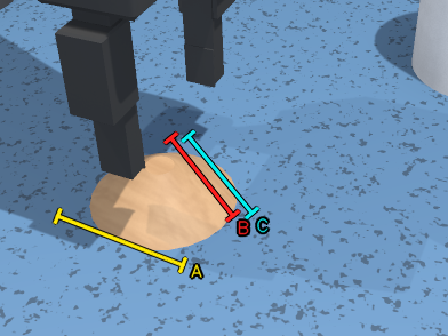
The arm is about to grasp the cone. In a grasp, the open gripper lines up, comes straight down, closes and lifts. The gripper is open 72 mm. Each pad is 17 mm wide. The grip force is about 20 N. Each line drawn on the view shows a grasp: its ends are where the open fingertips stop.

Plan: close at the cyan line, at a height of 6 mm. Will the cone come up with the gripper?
No.
